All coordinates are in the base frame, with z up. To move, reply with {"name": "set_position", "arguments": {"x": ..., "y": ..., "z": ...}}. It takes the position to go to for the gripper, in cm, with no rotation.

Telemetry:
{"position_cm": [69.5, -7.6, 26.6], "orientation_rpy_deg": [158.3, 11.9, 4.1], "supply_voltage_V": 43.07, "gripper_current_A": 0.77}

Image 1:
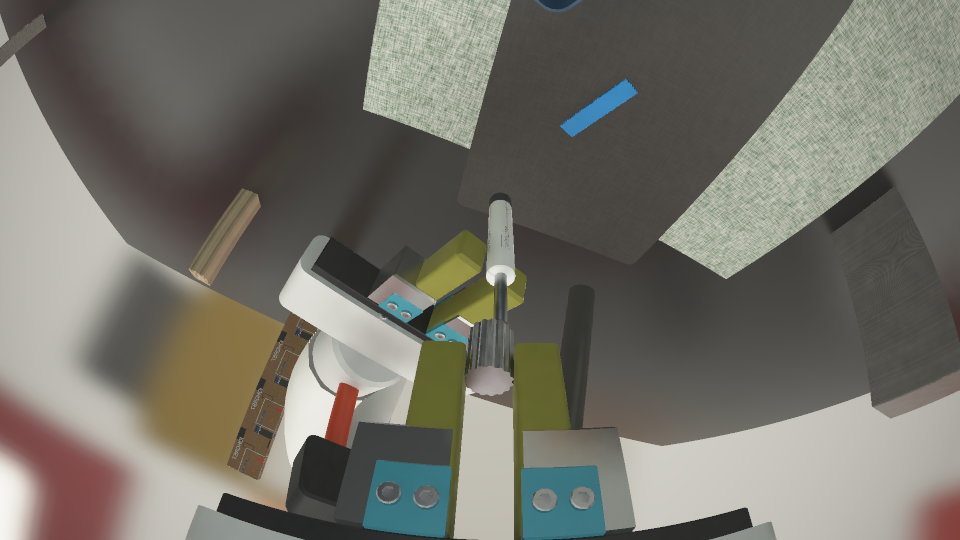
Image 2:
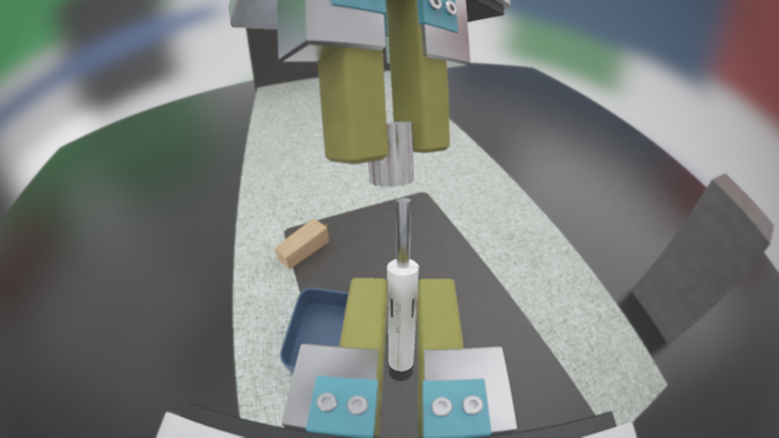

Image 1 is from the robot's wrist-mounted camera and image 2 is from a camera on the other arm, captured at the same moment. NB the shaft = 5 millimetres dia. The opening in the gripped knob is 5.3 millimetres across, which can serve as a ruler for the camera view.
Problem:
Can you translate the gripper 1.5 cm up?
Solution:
{"name": "set_position", "arguments": {"x": 69.5, "y": -7.6, "z": 28.1}}
